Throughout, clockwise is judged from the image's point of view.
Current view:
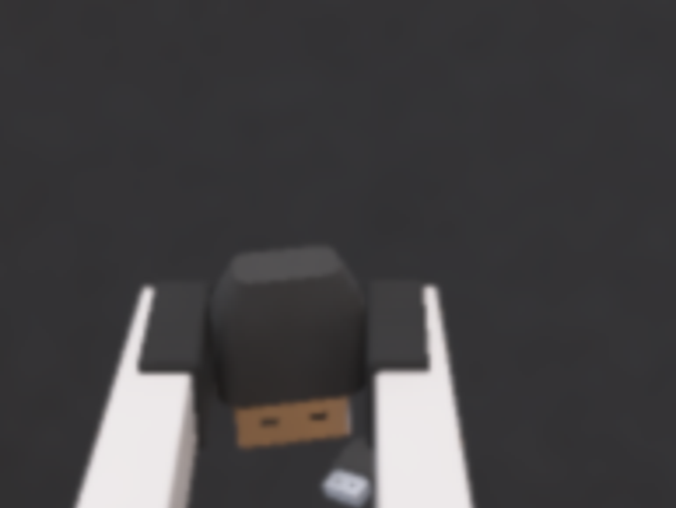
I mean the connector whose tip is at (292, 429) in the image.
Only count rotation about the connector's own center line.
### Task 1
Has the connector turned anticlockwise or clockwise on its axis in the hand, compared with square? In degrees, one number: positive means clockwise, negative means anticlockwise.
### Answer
-10
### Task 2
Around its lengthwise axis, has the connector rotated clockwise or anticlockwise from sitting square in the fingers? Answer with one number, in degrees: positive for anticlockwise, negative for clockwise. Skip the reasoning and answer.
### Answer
+10
